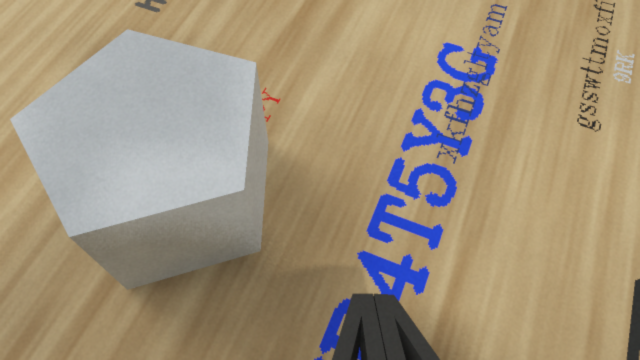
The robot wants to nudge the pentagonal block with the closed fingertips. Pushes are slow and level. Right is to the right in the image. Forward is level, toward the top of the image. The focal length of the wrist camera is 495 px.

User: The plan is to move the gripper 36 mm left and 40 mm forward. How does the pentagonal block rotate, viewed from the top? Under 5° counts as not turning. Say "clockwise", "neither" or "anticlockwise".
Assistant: anticlockwise

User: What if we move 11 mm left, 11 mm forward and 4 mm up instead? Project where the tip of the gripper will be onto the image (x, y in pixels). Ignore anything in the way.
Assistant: [316, 243]

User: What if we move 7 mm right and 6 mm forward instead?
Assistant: [407, 275]

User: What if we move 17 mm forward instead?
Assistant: [368, 225]

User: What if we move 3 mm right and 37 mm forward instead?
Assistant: [378, 149]
